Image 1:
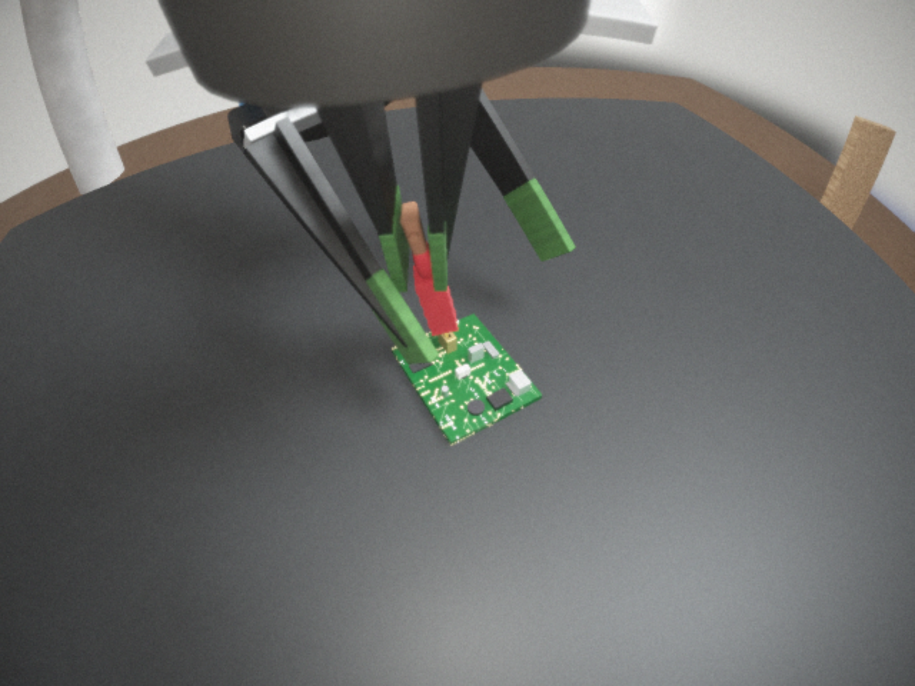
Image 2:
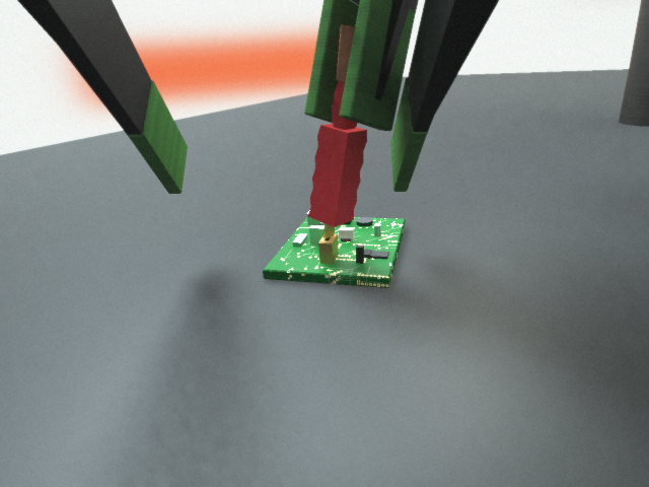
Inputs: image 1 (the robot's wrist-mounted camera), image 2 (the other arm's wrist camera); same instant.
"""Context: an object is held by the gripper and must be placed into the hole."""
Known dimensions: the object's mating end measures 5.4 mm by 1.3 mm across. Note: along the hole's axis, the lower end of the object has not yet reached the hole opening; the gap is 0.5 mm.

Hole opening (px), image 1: (447, 333)
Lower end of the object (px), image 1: (446, 332)
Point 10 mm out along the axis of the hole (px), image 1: (446, 318)
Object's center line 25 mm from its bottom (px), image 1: (436, 299)
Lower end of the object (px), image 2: (328, 236)
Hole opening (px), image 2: (328, 237)
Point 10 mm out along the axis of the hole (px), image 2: (326, 213)
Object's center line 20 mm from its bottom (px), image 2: (335, 188)
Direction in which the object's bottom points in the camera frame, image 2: [-0.13, 0.89, 0.43]
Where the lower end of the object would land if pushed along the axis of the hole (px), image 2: (328, 237)
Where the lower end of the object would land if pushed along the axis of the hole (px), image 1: (446, 333)
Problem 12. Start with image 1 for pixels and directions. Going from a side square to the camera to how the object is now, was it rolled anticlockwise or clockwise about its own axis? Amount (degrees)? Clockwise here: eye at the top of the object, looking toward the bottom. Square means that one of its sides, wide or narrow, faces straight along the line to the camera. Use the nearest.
Unclear from this view: probably between 22° clockwise and 18° anticlockwise. A closer look or another angle would help.
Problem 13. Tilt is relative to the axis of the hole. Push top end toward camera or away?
away
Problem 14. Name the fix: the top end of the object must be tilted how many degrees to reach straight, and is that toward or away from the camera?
5 degrees away from the camera
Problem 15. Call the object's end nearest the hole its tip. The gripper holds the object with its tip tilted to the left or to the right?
The tip is tilted to the right.
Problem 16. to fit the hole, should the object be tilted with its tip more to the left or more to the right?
left
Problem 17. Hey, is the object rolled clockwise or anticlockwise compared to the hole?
Clockwise
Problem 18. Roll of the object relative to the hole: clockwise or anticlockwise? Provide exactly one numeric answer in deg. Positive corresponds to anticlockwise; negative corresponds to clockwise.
-23
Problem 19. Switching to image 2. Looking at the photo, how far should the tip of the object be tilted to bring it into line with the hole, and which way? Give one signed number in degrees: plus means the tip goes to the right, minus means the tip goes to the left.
11°
